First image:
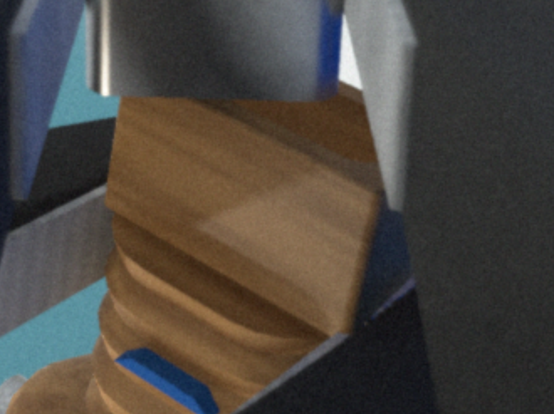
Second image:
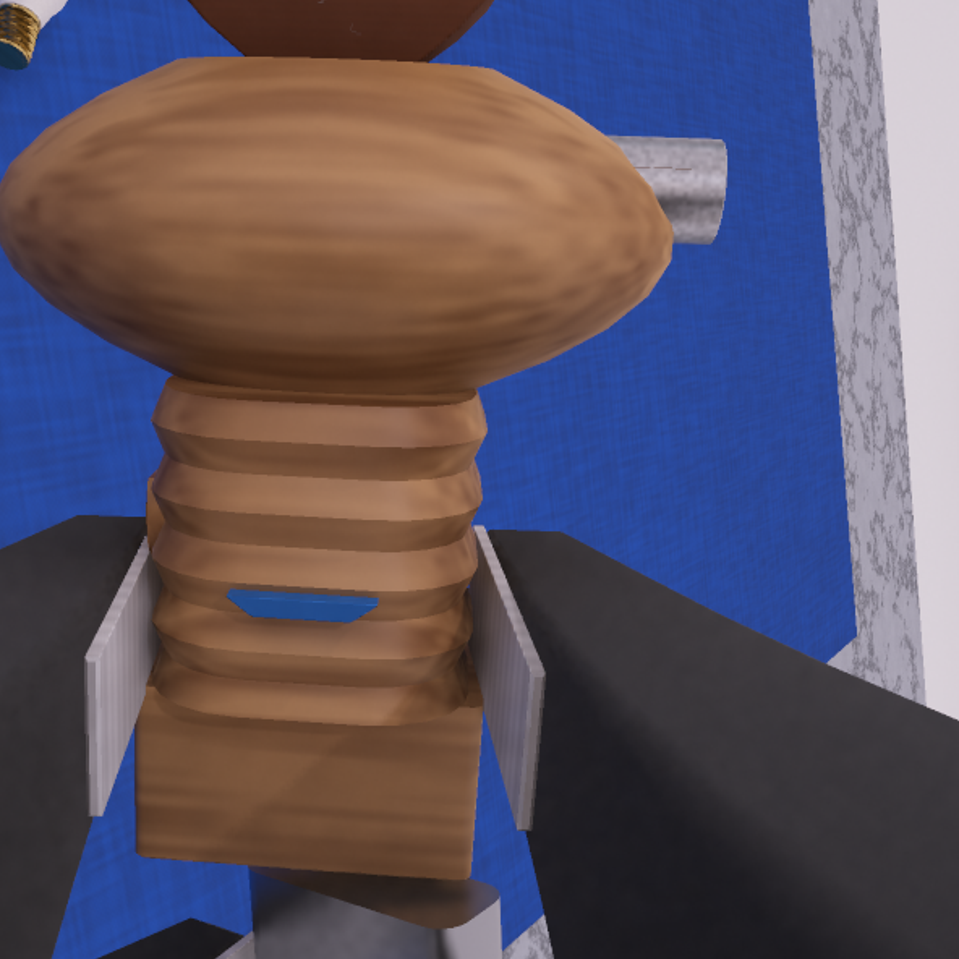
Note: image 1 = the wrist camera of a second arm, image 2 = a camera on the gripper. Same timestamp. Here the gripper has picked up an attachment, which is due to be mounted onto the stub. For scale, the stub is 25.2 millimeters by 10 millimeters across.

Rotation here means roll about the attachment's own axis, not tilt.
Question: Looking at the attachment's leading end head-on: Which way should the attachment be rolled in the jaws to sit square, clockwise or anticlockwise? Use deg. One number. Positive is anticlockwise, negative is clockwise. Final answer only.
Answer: -5
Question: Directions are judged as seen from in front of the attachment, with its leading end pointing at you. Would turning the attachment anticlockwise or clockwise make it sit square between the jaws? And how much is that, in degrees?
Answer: 5° clockwise
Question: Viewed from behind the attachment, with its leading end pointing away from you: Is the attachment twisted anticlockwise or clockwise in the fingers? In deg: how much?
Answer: 5° clockwise
